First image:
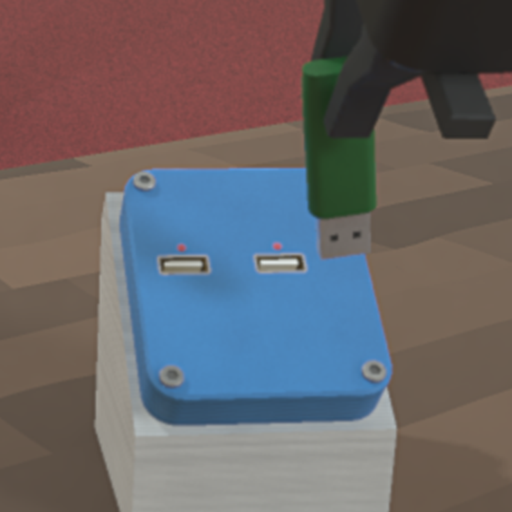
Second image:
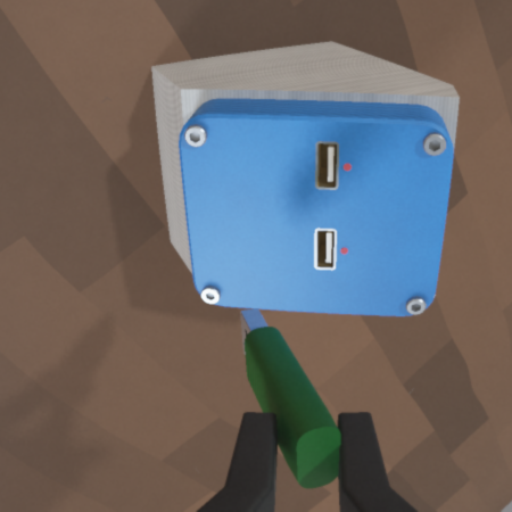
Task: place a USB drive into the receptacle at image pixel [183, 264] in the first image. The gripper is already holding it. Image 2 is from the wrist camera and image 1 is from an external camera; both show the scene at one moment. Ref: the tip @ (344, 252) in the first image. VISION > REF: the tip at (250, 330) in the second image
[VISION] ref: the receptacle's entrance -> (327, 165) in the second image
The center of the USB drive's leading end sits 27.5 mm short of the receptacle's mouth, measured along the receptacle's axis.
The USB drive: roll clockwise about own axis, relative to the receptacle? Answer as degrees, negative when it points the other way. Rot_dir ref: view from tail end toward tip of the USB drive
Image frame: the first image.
0

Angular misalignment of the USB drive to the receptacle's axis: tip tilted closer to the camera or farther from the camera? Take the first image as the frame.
closer

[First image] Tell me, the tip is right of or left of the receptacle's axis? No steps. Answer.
right

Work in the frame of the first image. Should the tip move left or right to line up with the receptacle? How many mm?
left, 36.3 mm

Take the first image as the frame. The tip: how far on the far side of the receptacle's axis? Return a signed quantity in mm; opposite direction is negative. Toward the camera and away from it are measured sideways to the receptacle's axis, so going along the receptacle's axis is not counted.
-2.5

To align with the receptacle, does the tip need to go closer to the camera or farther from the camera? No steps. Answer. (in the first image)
farther

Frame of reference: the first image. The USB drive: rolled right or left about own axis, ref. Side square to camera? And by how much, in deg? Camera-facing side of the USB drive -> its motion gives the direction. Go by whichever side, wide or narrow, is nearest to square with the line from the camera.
right, 12°
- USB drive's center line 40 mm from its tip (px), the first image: (337, 100)
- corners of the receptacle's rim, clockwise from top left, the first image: (159, 257), (206, 256), (208, 272), (161, 272)
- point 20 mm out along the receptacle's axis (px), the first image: (195, 217)
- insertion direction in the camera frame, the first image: [-0.08, 0.60, 0.80]
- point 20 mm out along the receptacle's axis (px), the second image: (321, 202)
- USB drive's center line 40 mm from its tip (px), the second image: (303, 430)
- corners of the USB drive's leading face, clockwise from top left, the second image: (239, 310), (258, 307), (260, 348), (243, 352)
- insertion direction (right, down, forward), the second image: [0.09, -0.42, 0.90]
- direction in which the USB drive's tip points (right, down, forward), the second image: [-0.33, -0.24, 0.91]
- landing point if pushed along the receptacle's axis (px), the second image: (266, 267)
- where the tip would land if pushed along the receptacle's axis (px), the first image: (318, 316)
